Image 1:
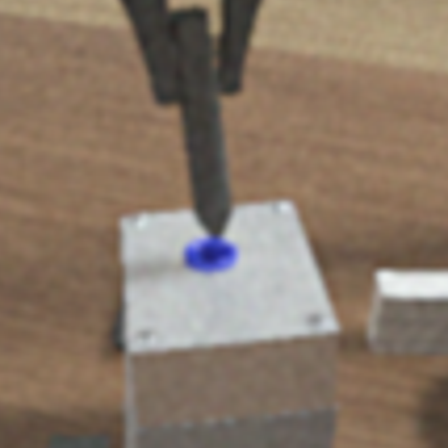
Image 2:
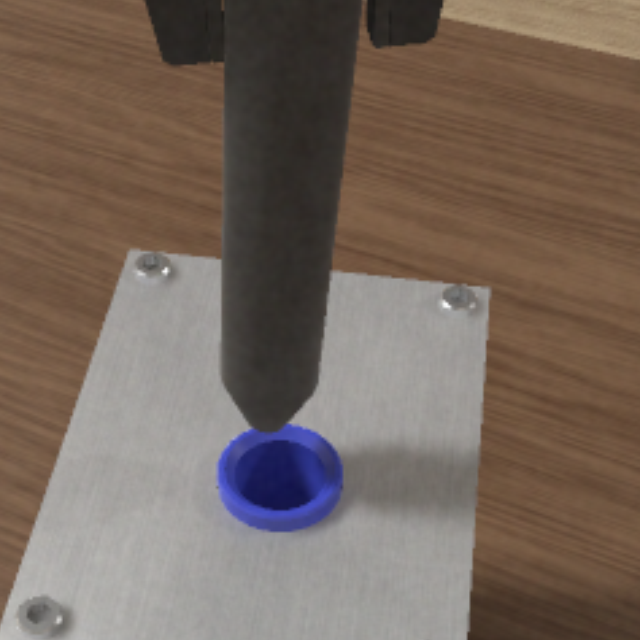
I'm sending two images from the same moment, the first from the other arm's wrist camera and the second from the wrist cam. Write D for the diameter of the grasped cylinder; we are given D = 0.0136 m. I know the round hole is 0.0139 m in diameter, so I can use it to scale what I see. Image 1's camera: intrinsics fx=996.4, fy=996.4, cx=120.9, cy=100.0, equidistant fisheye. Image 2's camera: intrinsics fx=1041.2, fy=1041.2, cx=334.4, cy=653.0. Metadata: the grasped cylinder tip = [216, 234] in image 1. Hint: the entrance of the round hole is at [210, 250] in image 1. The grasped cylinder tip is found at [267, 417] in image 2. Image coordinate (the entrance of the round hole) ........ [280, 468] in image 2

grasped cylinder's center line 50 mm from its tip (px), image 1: [199, 102]
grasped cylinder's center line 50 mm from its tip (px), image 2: [289, 75]
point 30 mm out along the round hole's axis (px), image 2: [276, 309]
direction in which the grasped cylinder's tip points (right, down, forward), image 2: [-0.10, 0.53, 0.84]
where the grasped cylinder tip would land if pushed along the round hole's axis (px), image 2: [268, 454]
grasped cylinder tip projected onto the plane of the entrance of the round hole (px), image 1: [217, 253]
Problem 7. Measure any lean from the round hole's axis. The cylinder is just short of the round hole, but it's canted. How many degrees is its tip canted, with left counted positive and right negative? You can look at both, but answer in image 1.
-4°
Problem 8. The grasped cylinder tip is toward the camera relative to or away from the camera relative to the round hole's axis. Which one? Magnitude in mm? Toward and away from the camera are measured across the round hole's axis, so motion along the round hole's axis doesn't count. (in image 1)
toward, 2.3 mm
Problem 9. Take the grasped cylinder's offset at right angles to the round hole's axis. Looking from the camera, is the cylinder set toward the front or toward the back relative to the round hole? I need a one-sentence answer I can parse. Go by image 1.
It is set toward the front.
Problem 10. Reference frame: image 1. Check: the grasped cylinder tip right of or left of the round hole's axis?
right
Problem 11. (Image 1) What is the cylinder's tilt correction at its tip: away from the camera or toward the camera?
The tip needs 2° toward the camera.
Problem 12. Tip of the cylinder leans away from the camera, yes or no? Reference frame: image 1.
Yes
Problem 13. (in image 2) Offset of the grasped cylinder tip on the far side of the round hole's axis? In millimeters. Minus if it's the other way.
2.8
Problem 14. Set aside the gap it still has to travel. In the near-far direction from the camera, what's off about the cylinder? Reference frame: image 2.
It's too far from the camera.
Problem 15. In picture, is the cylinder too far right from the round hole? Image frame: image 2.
No
